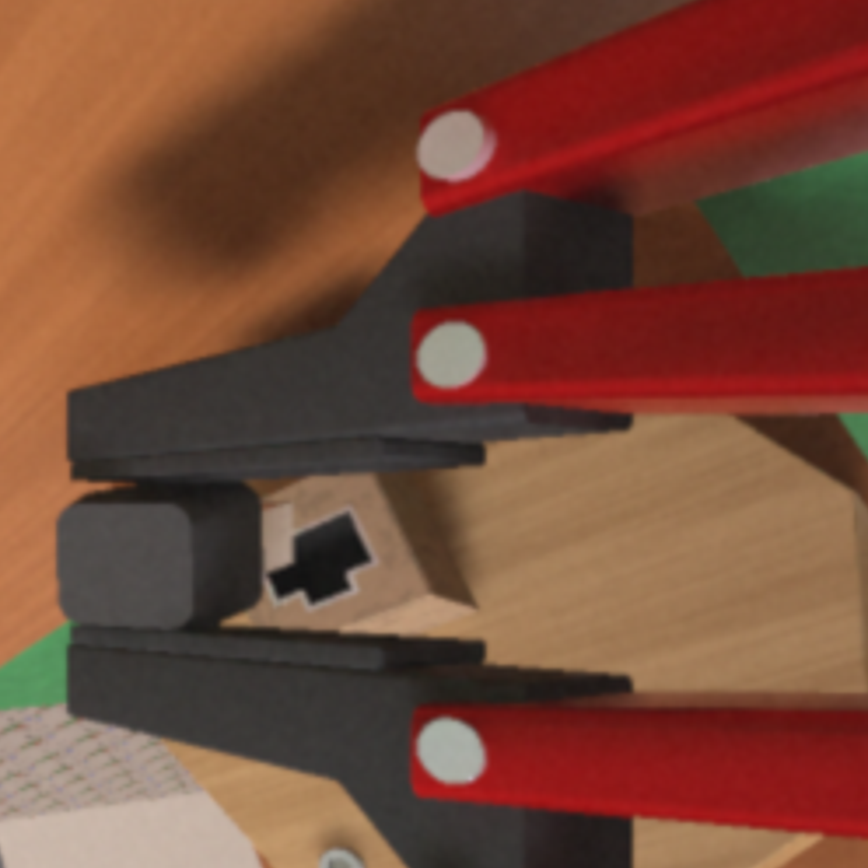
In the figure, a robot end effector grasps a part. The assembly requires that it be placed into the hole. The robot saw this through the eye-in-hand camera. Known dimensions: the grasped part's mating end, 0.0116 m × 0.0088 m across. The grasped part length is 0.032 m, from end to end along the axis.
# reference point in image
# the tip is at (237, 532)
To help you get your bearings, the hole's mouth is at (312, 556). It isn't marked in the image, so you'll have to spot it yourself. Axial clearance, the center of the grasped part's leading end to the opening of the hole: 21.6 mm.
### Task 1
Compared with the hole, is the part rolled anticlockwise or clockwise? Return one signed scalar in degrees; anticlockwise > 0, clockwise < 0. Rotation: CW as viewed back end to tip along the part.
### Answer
-26
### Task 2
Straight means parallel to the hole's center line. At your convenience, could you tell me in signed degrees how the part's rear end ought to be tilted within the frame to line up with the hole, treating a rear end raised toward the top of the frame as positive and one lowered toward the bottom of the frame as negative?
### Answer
+11°
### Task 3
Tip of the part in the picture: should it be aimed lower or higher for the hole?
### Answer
lower
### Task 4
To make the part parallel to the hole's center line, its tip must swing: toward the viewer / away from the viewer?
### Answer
Toward
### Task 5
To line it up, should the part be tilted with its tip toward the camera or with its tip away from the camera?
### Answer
Tilt it 10° with its tip toward the camera.
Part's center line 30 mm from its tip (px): (131, 562)
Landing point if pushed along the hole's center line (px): (312, 556)
